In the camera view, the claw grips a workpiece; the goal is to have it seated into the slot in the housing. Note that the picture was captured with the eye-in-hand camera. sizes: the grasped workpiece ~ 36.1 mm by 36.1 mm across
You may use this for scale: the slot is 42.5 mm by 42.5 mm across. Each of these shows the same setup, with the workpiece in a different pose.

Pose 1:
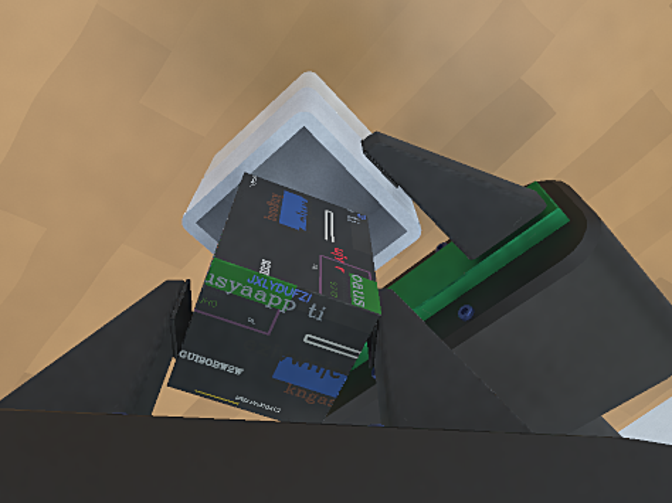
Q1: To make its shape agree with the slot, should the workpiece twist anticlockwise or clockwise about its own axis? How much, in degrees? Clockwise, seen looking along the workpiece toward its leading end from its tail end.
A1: clockwise, 25.6°

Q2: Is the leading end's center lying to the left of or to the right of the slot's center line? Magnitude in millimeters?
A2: left, 4.2 mm

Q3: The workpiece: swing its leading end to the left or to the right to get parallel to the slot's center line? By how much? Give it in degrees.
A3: 0.0°

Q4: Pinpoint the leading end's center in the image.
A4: (284, 246)

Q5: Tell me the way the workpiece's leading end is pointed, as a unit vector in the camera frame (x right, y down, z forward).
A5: [0.03, -0.40, 0.91]

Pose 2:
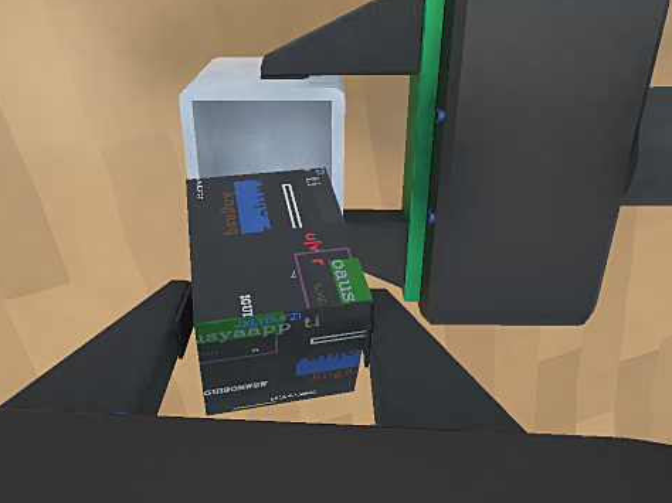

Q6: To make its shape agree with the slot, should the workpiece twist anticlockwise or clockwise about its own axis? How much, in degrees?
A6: anticlockwise, 2.3°

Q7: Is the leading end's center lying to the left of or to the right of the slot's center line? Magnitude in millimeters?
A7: right, 2.2 mm

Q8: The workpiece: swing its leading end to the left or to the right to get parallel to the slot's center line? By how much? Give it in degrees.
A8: right, 17.2°

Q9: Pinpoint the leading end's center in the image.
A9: (257, 222)

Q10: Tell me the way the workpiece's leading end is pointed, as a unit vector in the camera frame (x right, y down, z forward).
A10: [-0.20, -0.64, 0.74]

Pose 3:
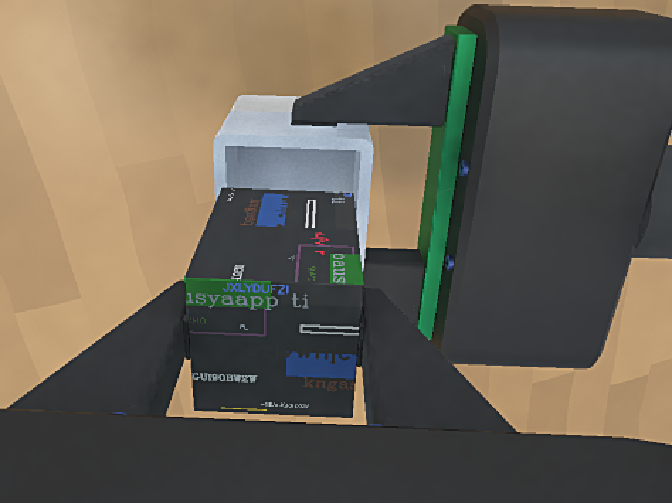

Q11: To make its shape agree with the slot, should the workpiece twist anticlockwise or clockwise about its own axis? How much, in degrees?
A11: 0.0°

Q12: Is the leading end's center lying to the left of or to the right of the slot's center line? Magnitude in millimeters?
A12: 0.0 mm

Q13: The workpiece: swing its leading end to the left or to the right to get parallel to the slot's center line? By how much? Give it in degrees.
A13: 0.0°

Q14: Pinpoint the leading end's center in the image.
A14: (286, 246)

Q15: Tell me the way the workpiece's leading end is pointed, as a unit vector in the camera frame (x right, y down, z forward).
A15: [0.03, -0.40, 0.91]

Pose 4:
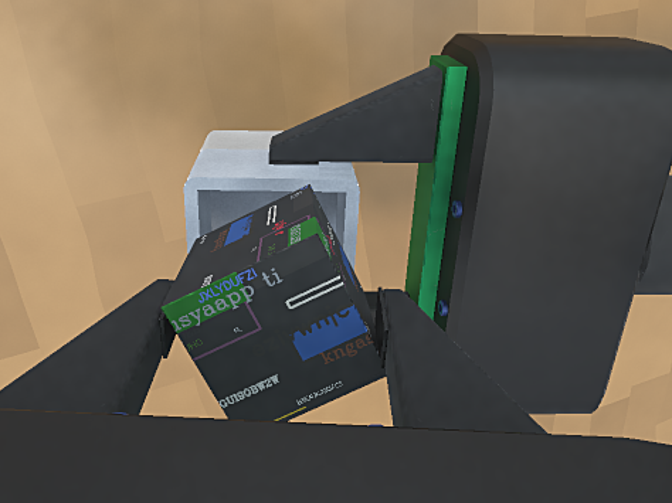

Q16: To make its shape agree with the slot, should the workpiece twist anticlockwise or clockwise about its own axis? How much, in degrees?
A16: clockwise, 27.5°

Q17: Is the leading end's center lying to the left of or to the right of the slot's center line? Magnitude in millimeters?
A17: right, 2.8 mm

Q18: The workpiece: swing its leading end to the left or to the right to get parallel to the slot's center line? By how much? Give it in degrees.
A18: left, 0.5°

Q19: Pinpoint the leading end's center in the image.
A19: (281, 264)

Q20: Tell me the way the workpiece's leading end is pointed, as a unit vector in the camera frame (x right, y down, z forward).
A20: [-0.03, -0.22, 0.97]

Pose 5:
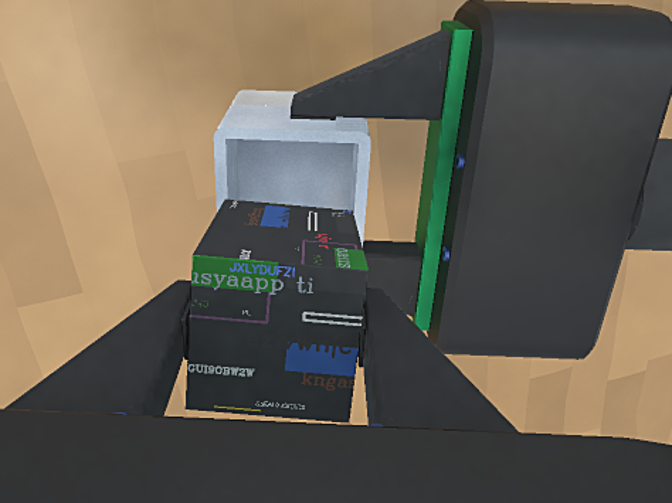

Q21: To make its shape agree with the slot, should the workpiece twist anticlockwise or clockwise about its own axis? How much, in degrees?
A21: anticlockwise, 3.5°

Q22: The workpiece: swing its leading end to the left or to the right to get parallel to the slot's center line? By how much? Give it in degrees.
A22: 0.0°

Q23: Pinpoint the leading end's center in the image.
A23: (283, 264)

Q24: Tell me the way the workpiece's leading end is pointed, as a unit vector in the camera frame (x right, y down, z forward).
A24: [0.01, -0.23, 0.97]

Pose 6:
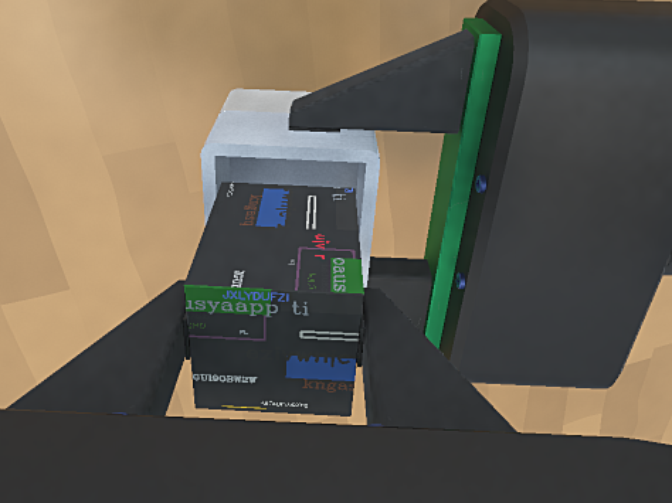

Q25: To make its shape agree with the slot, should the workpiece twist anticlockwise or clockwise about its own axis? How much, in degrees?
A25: 0.0°

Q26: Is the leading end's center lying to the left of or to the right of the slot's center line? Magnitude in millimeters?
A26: right, 0.1 mm

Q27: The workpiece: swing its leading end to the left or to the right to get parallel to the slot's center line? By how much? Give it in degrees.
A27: left, 0.1°

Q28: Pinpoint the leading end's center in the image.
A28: (287, 240)

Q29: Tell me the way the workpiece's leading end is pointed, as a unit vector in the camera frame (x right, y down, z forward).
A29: [0.03, -0.47, 0.88]

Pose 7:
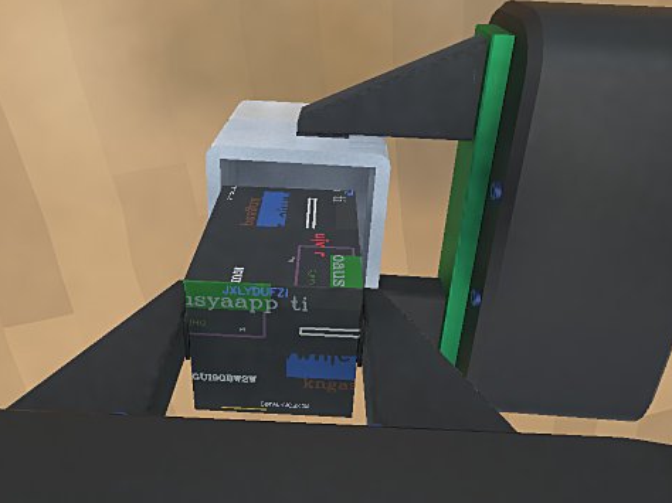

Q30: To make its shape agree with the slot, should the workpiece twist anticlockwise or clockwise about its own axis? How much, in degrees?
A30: clockwise, 0.4°

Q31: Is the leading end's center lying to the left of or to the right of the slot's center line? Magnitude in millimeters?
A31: left, 1.4 mm

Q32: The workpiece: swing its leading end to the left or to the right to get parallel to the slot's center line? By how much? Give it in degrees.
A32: right, 1.7°

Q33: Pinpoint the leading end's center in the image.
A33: (288, 244)

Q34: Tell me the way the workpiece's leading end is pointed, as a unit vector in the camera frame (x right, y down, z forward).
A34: [0.04, -0.43, 0.90]

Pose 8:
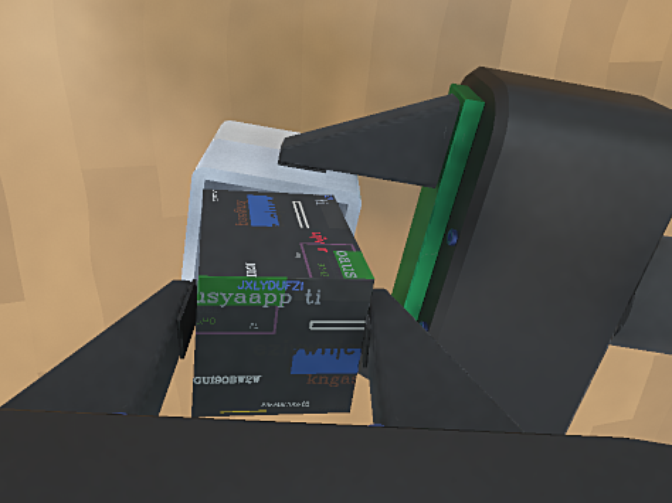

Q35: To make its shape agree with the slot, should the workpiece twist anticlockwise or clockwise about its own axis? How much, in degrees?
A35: clockwise, 3.2°

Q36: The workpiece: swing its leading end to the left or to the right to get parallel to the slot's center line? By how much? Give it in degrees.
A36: right, 10.2°

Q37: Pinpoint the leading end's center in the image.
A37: (263, 249)

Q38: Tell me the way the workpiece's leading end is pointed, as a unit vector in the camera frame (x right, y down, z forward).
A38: [-0.15, -0.38, 0.91]
